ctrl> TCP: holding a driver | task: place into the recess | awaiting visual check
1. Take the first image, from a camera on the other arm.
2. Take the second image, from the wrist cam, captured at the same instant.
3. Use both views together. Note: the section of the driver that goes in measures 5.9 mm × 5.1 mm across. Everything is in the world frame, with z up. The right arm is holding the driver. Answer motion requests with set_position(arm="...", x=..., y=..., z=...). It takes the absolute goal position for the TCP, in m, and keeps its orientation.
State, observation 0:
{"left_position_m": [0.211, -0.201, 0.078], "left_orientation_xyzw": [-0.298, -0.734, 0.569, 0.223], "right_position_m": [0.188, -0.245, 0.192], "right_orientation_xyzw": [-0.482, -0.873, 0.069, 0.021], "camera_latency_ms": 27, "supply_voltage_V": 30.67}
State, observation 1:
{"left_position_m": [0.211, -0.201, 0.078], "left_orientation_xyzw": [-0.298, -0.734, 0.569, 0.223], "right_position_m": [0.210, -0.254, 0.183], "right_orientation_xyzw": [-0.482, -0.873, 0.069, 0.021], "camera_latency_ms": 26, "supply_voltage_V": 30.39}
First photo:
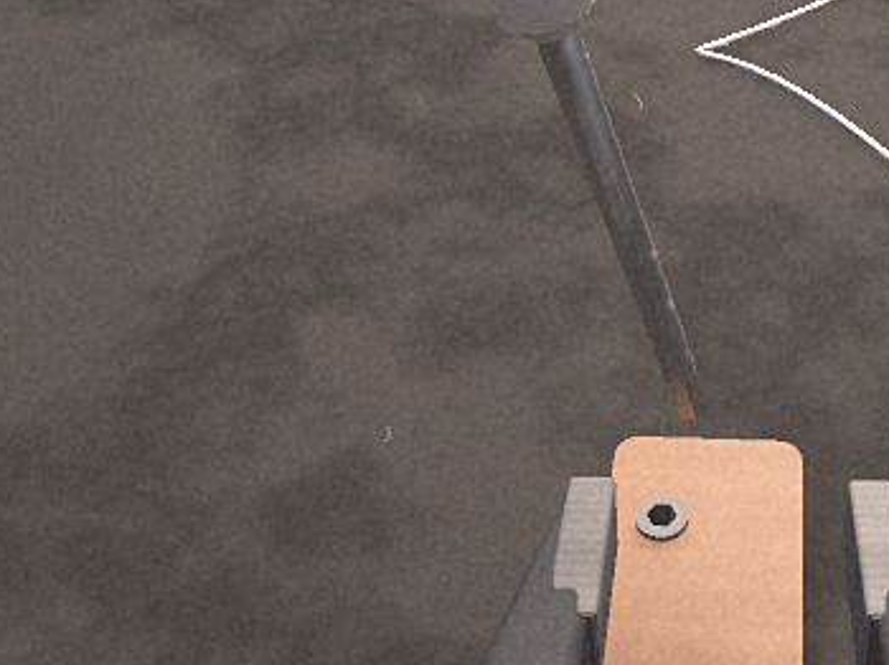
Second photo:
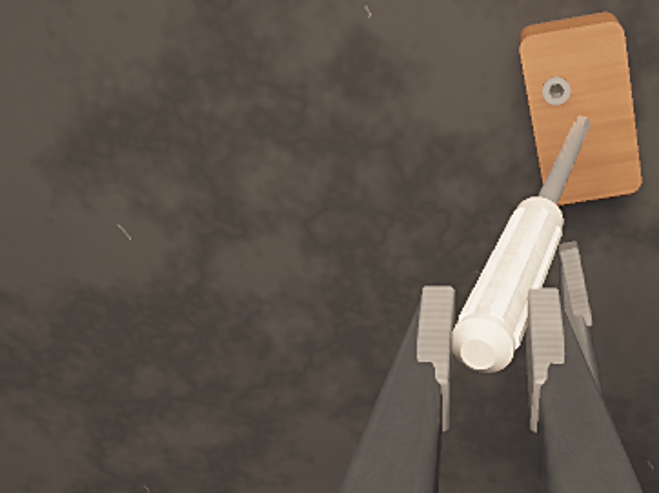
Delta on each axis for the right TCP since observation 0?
[0.022, -0.009, -0.009]
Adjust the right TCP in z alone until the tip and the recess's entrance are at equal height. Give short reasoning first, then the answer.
Now at [0.210, -0.254, 0.183]
Move by [0.000, 0.000, -0.036]
x: 0.210 + 0.000 = 0.210
y: -0.254 + 0.000 = -0.254
z: 0.183 - 0.036 = 0.147
Final answer: set_position(arm="right", x=0.210, y=-0.254, z=0.147)
